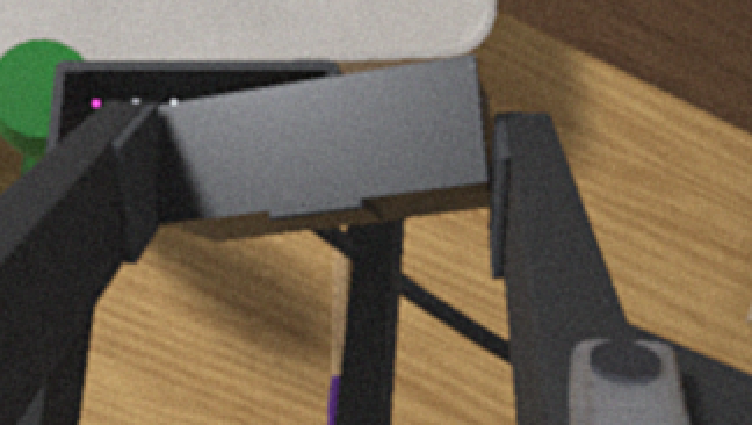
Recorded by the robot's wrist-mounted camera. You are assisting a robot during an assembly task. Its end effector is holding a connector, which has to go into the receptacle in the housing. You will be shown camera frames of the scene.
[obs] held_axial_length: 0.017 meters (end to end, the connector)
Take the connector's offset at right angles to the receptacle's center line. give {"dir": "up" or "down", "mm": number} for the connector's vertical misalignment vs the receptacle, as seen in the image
{"dir": "down", "mm": 9.4}

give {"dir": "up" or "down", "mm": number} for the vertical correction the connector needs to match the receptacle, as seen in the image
{"dir": "up", "mm": 9.4}

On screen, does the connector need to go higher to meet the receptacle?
Yes

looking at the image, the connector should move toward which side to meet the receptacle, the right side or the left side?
the left side

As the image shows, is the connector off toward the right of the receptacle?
Yes

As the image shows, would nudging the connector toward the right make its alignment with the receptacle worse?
Yes

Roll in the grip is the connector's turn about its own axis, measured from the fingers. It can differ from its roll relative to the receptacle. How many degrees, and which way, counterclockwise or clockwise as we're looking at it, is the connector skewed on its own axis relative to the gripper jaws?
7 degrees counterclockwise

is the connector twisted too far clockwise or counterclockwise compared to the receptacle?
counterclockwise

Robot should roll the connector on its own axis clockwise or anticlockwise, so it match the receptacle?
clockwise

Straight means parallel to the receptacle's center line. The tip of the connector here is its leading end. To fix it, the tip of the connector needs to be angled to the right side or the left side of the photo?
It needs to be angled to the left side.

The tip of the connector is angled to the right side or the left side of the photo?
It is angled to the right side.

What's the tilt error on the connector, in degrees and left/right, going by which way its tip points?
7° right
